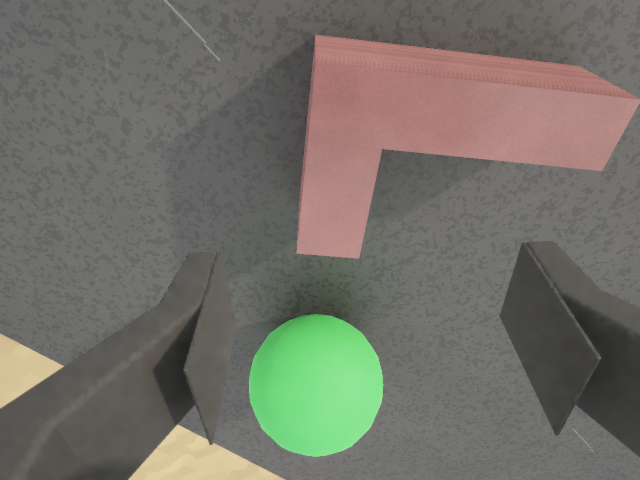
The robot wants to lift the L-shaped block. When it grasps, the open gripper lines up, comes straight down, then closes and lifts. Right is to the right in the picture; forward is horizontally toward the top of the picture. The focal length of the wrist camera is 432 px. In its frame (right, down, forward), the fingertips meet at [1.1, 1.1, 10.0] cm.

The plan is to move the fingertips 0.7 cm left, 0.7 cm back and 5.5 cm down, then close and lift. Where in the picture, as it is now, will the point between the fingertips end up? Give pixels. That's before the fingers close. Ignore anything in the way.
[330, 191]

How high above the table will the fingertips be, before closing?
2.1 cm

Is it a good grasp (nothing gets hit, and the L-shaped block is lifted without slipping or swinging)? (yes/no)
yes
